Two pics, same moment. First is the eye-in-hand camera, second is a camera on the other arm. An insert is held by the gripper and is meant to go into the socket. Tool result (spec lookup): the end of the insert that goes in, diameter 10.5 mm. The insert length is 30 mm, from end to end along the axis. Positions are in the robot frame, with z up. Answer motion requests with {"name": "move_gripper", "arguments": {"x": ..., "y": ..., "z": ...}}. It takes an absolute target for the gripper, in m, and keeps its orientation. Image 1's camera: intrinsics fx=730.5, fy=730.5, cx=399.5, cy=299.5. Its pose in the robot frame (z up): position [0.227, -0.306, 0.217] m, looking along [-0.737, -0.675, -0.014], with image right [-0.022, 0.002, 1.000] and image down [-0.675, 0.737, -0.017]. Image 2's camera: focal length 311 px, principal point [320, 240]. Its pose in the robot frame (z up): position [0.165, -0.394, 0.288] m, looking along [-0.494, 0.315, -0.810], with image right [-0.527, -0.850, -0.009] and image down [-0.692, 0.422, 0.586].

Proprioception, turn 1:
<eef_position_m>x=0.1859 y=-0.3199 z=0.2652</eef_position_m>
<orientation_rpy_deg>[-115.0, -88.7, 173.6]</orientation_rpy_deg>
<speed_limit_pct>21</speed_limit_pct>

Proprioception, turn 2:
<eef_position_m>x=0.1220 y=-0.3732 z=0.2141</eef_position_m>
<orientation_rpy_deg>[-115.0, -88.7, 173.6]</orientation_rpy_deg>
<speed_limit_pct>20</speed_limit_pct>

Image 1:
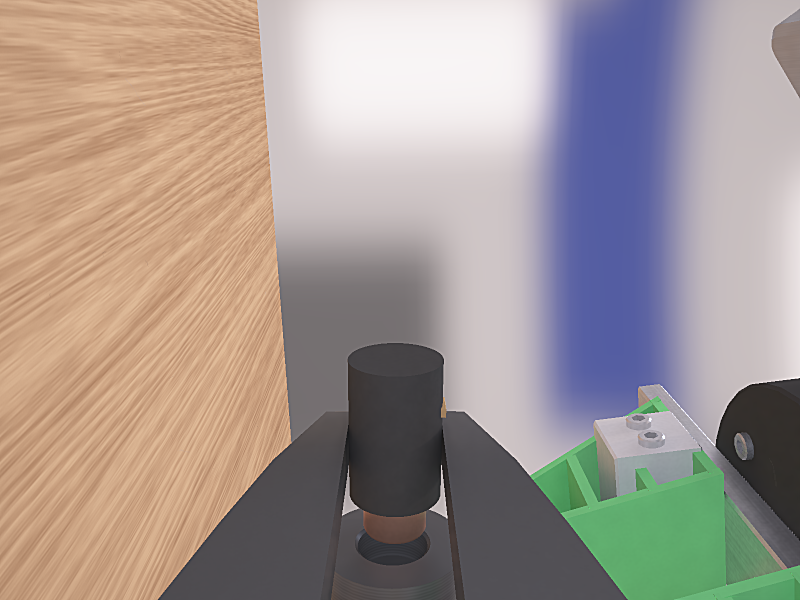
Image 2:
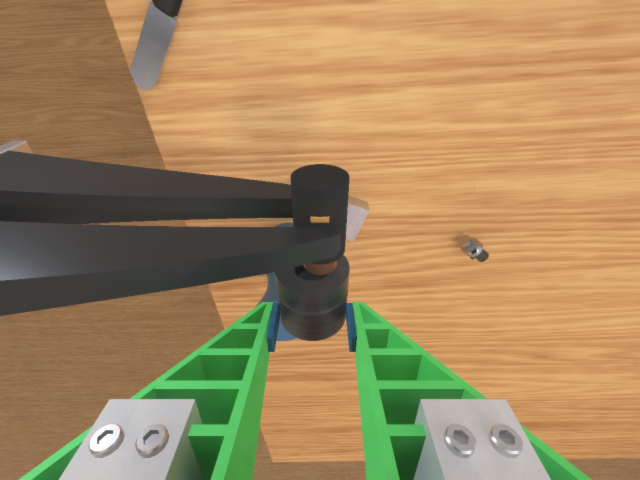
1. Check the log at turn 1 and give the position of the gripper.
x=0.1859 y=-0.3199 z=0.2652
